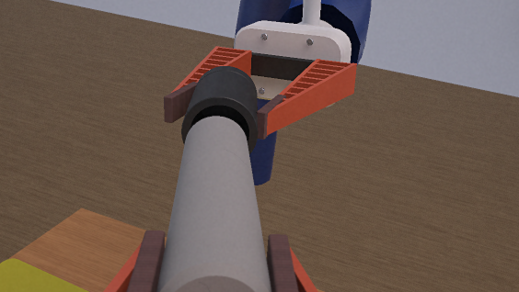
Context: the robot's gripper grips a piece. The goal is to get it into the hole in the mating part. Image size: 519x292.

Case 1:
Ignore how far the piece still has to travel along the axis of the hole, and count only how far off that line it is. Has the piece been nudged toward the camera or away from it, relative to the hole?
Toward it
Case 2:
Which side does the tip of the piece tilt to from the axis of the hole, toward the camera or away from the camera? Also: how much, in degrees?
4 degrees away
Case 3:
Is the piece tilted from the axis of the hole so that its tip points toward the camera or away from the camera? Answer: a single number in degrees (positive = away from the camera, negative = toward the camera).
4
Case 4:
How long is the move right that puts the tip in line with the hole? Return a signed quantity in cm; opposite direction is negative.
0.06
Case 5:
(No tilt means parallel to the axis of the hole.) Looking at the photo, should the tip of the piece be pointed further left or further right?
It should be pointed further right.
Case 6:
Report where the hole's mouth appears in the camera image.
(219, 133)
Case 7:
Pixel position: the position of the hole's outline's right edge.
(248, 138)
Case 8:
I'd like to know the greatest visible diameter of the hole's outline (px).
60
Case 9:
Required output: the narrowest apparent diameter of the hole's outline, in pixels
55
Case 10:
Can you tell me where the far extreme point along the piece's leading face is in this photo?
(212, 168)
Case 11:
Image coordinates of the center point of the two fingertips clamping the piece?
(215, 256)
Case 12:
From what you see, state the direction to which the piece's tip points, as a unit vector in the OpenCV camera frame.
[-0.09, -0.24, 0.97]
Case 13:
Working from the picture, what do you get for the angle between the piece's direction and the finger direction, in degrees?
2
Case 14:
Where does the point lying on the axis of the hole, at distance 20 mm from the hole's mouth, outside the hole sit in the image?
(216, 149)
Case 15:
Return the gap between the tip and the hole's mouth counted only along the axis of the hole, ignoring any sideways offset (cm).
2.00
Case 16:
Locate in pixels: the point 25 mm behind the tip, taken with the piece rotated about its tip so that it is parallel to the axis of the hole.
(212, 168)
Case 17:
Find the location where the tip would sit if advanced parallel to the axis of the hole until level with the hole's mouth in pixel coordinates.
(219, 128)
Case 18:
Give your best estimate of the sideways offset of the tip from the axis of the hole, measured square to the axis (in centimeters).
0.24
